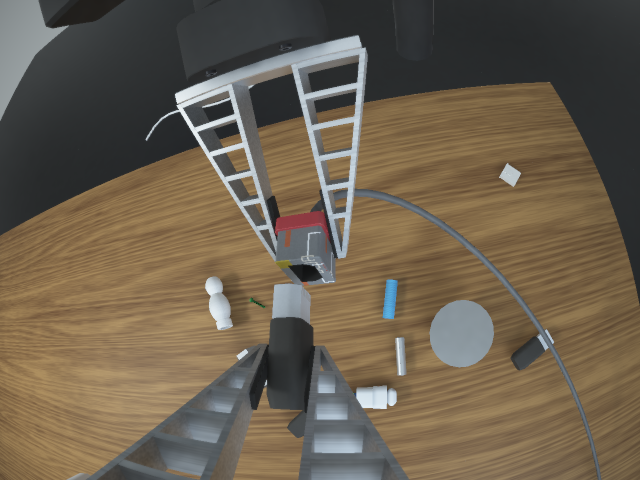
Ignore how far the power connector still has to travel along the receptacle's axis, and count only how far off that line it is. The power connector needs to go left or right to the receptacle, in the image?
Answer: Right
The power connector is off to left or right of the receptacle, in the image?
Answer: Left
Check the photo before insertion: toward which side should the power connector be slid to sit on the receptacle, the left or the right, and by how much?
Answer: The right, 6 mm
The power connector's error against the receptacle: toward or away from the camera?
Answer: Toward
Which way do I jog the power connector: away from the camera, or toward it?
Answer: away
